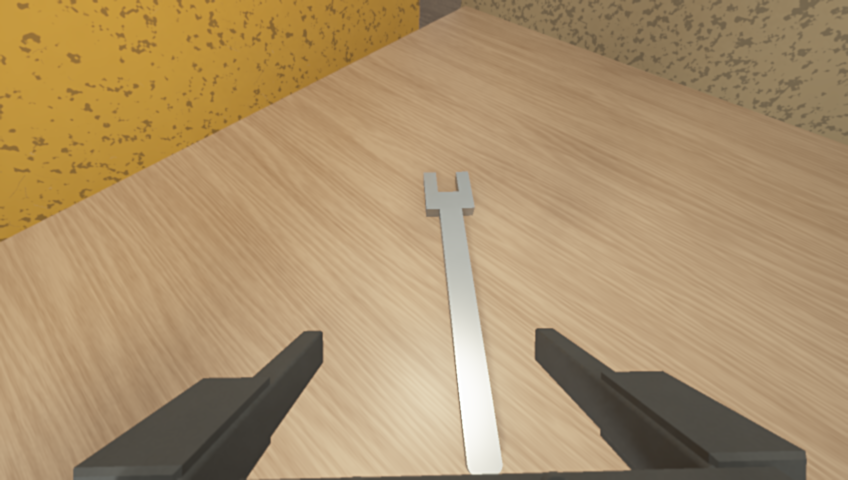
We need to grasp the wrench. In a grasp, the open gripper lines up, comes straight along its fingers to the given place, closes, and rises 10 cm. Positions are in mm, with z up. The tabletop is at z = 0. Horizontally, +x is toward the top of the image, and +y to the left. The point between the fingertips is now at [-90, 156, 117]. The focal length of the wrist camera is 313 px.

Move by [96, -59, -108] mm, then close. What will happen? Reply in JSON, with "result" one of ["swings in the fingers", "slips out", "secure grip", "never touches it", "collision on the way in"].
{"result": "secure grip"}

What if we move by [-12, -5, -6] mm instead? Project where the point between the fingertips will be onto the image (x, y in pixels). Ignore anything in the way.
[440, 375]

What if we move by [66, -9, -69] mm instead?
[437, 282]

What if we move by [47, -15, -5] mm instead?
[454, 263]

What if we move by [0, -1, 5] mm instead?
[432, 342]

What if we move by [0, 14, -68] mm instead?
[405, 373]

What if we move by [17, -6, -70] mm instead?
[435, 347]

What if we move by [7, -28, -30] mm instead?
[476, 347]

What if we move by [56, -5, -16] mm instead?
[435, 260]
